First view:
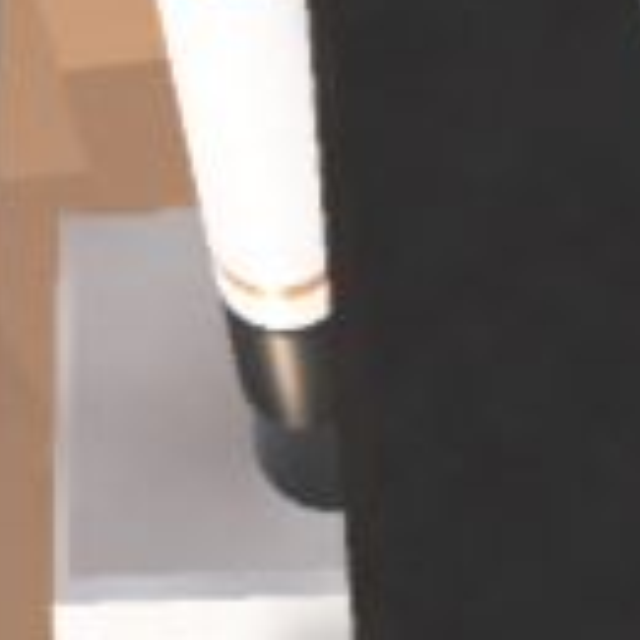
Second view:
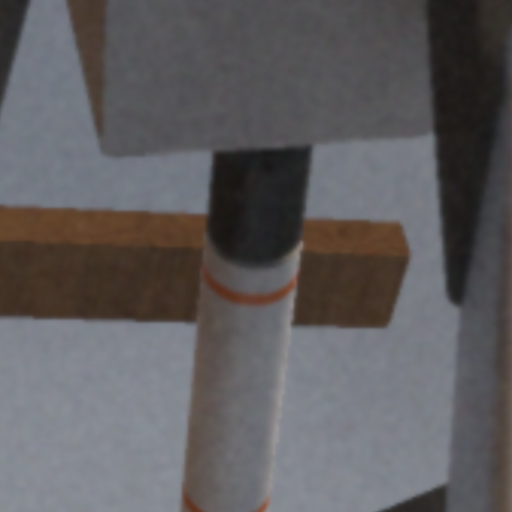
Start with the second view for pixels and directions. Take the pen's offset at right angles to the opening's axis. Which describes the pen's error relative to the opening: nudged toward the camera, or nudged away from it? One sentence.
It's nudged away from the camera.
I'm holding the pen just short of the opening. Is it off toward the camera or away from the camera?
It's off away from the camera.
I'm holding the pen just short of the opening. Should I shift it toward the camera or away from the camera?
I should shift it toward the camera.
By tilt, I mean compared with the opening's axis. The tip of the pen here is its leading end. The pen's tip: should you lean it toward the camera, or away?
away
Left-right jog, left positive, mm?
-1.7 mm
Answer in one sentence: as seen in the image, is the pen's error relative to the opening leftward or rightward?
Its error is leftward.
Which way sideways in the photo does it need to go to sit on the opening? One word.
right
